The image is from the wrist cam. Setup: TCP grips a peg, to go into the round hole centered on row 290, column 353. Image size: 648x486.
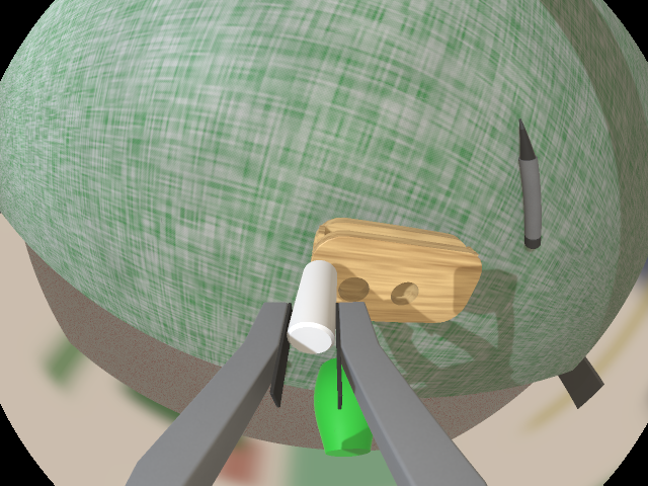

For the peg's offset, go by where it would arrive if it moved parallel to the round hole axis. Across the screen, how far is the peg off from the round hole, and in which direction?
15.8 mm to the left

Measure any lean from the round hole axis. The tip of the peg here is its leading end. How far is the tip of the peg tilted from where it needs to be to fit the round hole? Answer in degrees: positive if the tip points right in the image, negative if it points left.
+2°

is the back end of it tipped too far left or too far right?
left

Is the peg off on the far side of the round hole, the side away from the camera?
No

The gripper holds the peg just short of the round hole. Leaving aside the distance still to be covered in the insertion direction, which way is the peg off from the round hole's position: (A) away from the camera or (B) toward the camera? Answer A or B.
B

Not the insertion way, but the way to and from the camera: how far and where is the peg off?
16.6 mm too close to the camera
